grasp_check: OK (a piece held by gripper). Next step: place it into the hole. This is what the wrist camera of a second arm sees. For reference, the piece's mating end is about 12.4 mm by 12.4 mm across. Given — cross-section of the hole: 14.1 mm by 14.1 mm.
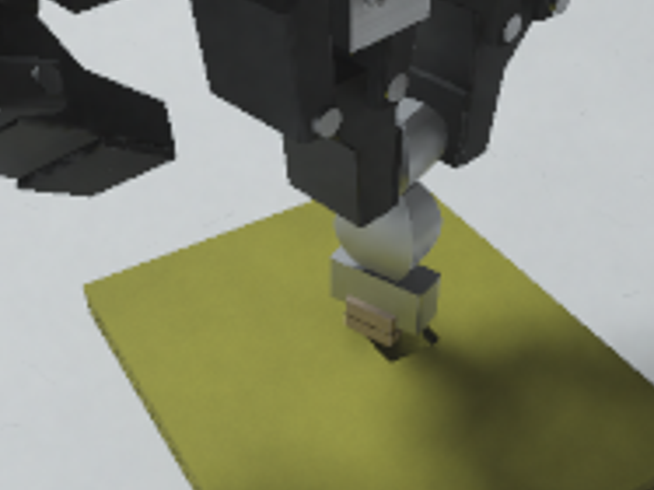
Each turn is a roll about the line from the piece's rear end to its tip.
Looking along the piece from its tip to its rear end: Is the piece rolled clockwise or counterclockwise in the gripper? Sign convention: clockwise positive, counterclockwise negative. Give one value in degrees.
+11.5
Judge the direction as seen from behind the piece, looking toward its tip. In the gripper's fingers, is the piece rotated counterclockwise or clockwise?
counterclockwise
